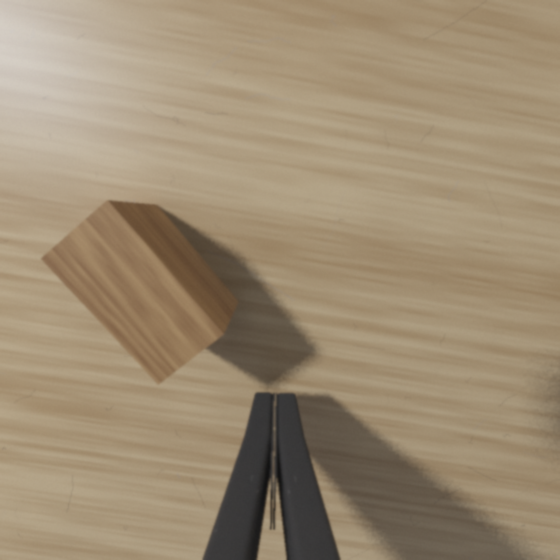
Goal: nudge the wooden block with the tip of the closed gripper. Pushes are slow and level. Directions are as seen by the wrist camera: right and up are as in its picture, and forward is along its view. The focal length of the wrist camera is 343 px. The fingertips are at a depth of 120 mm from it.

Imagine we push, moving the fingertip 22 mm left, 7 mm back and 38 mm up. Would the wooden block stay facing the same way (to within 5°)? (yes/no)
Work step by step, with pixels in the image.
The push goes from (274, 412) to (208, 304).
In the image, it goes mostly up.
The center of mass is at (157, 283). Projected to the push's height, it's at (161, 281).
The push's line passes right of the center of mass.
Pushing up, right of the center of mass, turns it counterclockwise.
Answer: no

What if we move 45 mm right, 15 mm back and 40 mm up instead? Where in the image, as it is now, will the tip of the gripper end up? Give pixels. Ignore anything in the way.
(422, 300)
